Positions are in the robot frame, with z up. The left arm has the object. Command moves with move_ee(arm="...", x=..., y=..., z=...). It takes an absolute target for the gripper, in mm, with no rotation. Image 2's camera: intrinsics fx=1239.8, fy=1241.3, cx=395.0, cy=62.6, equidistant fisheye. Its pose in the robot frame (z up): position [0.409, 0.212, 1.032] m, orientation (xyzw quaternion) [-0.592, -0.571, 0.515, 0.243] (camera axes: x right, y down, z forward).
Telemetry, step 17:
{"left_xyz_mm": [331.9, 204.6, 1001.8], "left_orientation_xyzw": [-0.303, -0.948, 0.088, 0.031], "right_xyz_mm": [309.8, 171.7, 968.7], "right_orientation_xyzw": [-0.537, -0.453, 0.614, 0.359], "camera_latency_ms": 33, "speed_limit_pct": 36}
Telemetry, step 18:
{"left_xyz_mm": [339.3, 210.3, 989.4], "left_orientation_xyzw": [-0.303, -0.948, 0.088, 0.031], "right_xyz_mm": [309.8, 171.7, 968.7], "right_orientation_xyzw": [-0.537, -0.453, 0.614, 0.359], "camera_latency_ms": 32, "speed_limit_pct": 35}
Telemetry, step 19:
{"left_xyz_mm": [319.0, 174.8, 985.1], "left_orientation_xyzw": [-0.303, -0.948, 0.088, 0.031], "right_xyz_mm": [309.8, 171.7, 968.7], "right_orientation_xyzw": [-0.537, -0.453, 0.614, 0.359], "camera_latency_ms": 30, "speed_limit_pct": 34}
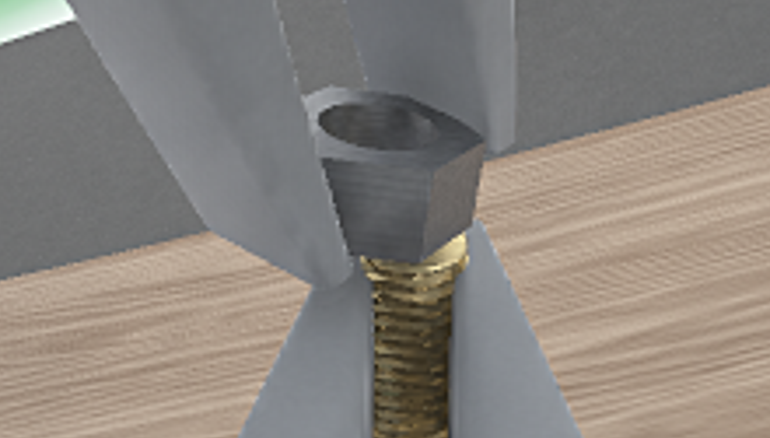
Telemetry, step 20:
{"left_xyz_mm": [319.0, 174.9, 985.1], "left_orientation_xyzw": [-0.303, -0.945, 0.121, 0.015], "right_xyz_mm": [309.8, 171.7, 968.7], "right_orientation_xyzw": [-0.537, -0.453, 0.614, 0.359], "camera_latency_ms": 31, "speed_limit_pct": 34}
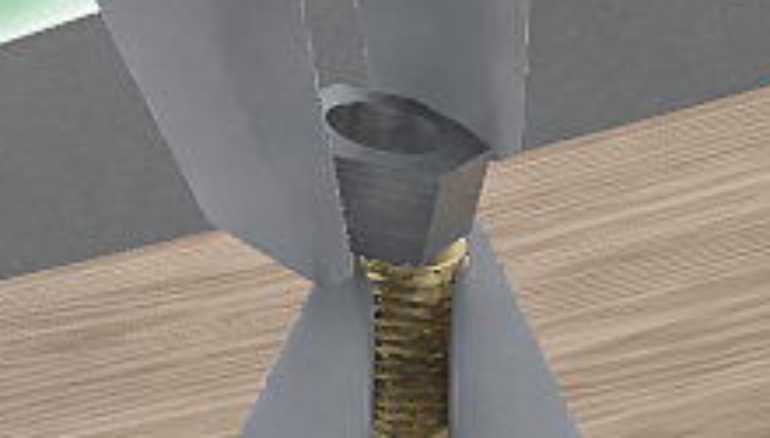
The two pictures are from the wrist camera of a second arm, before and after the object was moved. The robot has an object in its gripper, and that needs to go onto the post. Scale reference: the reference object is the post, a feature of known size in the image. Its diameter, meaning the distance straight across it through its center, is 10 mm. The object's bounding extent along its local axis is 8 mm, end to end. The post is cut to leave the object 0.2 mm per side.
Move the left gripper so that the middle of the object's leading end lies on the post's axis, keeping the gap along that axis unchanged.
move_ee(arm="left", x=316.8, y=178.6, z=983.8)
